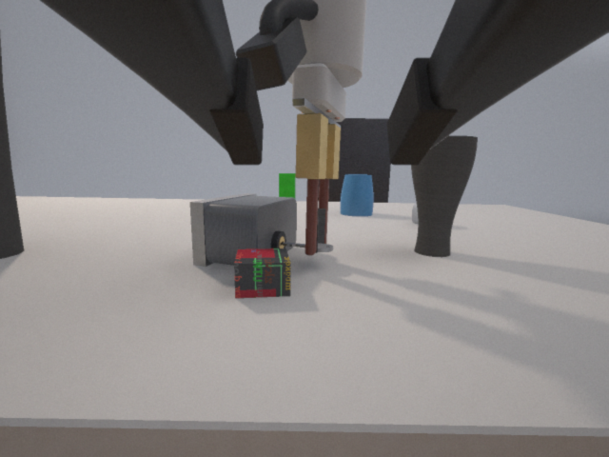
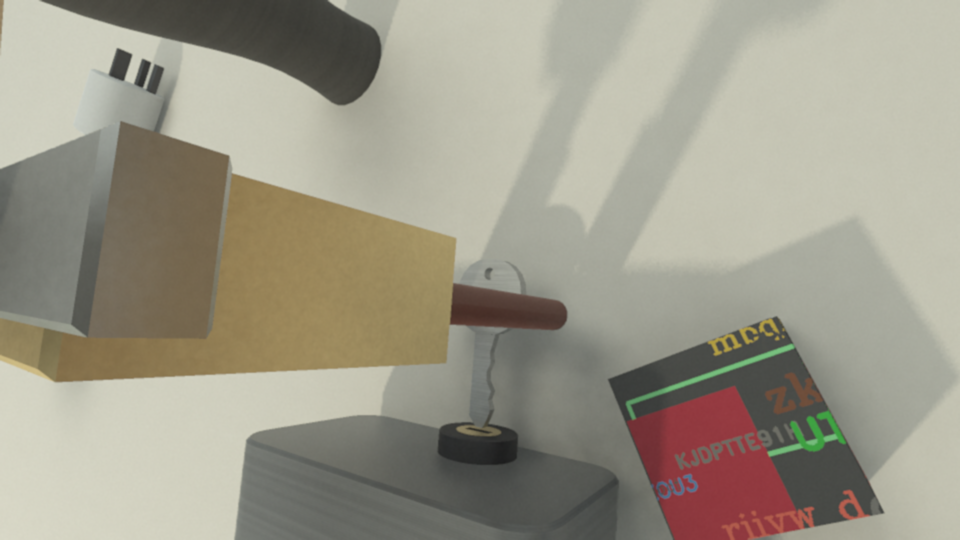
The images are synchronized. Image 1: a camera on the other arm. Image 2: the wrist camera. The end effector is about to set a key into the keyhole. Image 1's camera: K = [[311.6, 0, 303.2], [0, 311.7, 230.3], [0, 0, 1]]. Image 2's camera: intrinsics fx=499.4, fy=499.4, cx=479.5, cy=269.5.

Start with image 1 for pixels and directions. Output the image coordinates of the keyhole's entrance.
[281, 243]
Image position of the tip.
[282, 243]
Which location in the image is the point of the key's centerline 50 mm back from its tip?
[329, 248]
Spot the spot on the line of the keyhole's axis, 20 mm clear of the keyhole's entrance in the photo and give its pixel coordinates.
[299, 245]
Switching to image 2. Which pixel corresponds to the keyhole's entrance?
[478, 430]
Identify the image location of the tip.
[481, 426]
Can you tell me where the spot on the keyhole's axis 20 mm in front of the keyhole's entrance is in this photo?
[483, 366]
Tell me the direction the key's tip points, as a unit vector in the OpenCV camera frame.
[-0.08, 0.99, -0.10]
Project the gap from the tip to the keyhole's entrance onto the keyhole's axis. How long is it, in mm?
1 mm
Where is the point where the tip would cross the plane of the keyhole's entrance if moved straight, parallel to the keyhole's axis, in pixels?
[480, 430]
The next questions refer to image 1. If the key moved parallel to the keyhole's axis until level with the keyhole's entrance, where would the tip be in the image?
[281, 243]
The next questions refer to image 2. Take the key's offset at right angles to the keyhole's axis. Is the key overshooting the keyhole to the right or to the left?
right
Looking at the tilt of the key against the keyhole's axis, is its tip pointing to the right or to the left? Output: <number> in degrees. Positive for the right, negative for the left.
0
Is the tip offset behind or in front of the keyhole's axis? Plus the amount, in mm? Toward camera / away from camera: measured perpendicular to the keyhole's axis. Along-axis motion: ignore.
0 mm
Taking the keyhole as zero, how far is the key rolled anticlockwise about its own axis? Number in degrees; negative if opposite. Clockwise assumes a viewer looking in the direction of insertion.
-2
